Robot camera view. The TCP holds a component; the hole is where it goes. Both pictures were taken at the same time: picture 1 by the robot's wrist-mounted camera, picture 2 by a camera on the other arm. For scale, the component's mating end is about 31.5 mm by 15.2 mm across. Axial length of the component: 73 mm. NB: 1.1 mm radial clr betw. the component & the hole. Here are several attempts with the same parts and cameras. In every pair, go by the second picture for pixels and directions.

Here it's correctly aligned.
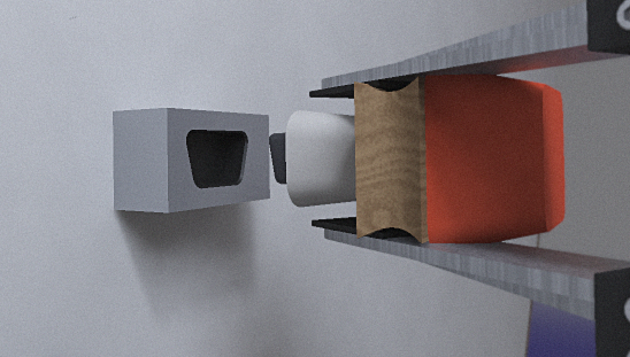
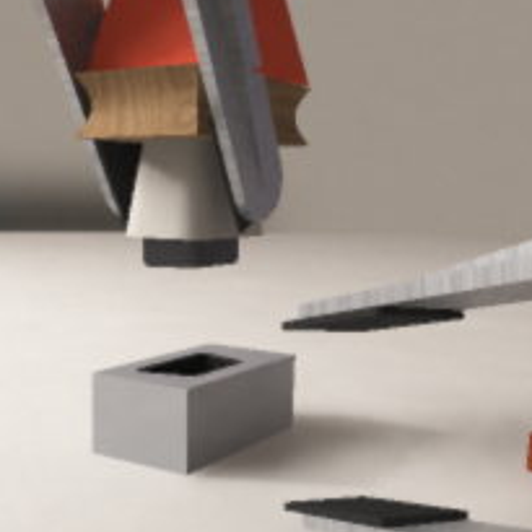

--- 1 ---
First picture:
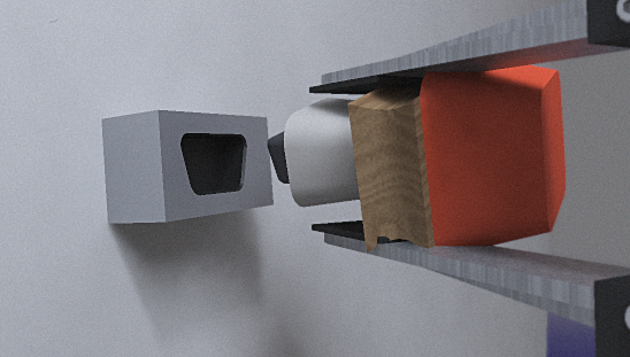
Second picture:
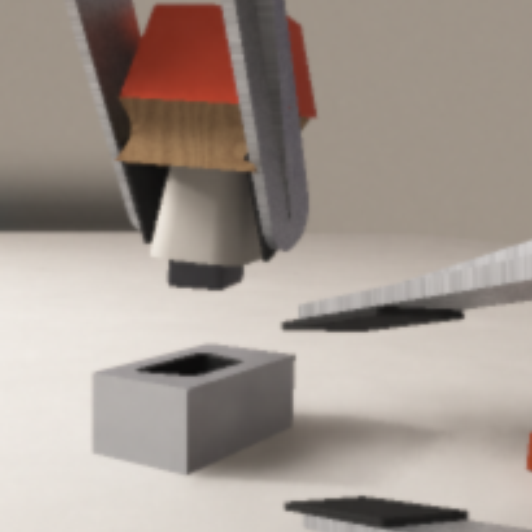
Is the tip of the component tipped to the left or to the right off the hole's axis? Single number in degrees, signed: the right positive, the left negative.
-3.5

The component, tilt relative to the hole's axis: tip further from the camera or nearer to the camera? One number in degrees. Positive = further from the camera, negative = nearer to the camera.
+2.3

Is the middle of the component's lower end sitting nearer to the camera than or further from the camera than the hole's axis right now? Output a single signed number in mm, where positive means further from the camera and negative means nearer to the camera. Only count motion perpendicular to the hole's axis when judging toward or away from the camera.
+9.5
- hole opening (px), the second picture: (194, 364)

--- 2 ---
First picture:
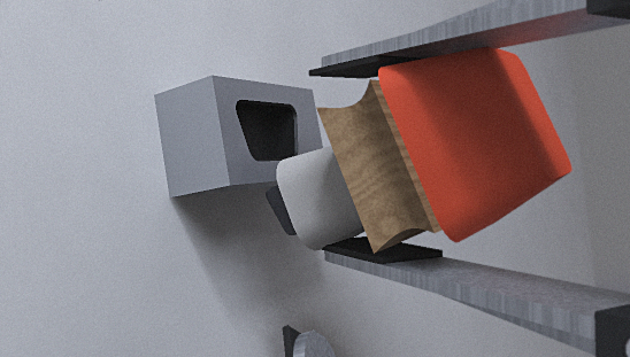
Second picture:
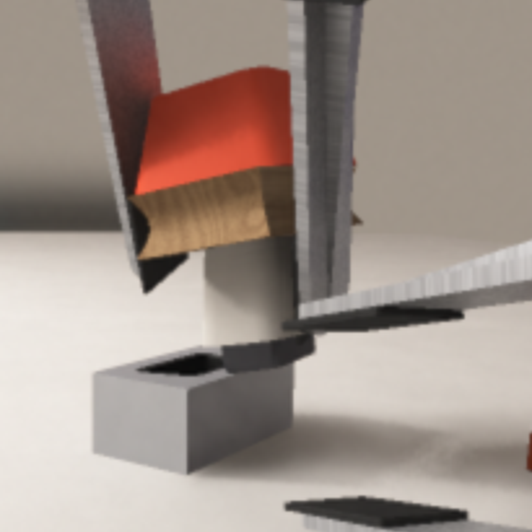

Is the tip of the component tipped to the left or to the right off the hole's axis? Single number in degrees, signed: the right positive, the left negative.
+10.4

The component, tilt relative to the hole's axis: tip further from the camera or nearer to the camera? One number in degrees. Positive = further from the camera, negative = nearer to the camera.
-4.5

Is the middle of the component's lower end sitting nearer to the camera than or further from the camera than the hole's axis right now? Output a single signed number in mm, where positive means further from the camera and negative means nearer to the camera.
-11.6
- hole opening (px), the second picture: (194, 364)
